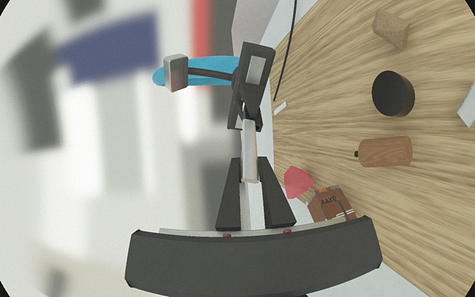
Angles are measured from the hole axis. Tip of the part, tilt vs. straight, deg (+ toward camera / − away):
-2°
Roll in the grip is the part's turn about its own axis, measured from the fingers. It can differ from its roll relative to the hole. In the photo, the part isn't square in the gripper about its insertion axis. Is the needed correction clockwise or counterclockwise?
Counterclockwise
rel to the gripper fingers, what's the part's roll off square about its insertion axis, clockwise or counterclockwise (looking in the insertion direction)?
clockwise
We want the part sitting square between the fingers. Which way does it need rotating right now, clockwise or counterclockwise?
It needs rotating counterclockwise, by 14°.
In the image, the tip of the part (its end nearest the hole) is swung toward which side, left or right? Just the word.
right
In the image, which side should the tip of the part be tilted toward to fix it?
Left
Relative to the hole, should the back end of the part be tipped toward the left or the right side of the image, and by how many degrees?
Toward the right side, 2 degrees
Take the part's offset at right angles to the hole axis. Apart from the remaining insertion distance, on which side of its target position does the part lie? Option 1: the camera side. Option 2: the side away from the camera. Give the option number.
1
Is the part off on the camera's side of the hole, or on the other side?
the camera's side
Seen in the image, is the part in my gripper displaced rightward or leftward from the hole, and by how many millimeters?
Leftward, 4.3 mm
